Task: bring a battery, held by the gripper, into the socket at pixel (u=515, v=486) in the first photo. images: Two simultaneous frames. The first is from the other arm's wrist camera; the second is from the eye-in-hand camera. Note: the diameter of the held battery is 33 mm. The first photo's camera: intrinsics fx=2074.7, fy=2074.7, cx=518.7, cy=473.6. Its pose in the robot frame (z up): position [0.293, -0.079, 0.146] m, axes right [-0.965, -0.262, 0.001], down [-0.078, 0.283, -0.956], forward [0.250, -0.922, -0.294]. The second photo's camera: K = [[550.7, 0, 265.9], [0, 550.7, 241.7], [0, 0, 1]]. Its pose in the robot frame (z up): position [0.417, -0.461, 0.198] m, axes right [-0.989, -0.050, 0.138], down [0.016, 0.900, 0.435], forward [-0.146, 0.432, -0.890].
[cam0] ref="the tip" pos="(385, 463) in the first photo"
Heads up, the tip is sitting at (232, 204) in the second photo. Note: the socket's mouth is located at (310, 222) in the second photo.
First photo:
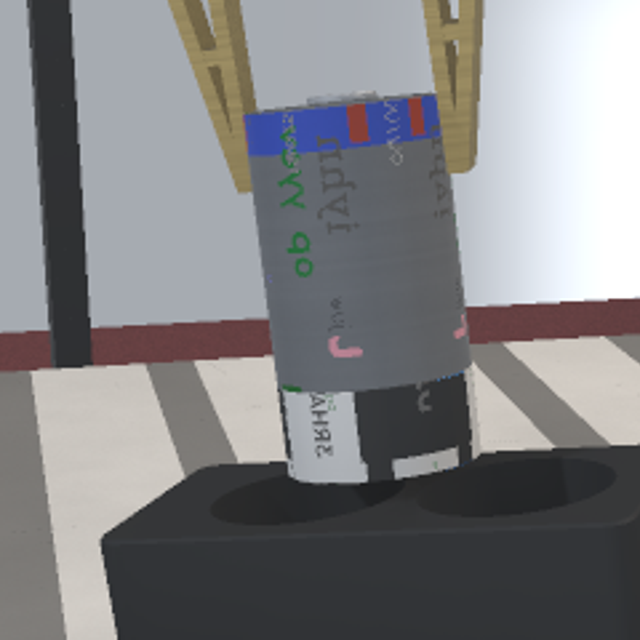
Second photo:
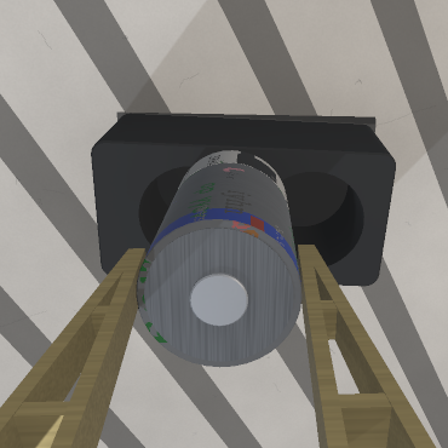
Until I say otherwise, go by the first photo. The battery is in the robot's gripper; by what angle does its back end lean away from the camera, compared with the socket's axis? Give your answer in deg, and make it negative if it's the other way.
4

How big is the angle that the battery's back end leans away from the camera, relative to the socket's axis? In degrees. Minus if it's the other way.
4

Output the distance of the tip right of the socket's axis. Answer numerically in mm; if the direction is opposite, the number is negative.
-21.1

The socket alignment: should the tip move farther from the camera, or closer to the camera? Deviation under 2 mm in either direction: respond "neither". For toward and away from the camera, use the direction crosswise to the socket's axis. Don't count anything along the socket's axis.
Closer

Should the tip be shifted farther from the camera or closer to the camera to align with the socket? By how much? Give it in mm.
14.1 mm closer
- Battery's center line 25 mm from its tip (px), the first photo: (368, 318)
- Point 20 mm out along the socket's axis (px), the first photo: (501, 368)
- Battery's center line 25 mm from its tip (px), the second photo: (228, 233)
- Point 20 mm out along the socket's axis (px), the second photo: (317, 251)
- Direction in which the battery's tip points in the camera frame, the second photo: [-0.01, -0.37, 0.93]
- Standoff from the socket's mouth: 3.1 mm
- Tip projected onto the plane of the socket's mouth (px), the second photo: (232, 200)
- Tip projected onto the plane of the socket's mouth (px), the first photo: (387, 481)

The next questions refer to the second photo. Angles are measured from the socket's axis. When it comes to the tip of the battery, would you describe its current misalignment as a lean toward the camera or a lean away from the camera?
Away

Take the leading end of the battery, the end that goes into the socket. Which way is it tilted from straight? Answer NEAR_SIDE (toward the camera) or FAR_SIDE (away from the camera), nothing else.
FAR_SIDE
